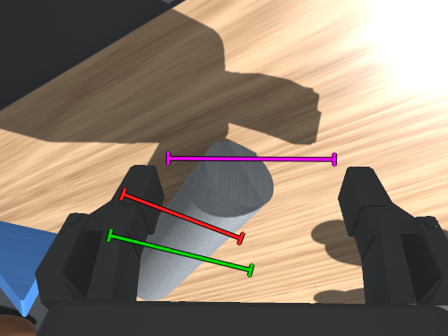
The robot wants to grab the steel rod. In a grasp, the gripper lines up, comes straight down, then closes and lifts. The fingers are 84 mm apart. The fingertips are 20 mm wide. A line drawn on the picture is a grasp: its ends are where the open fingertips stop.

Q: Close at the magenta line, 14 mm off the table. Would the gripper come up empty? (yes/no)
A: yes
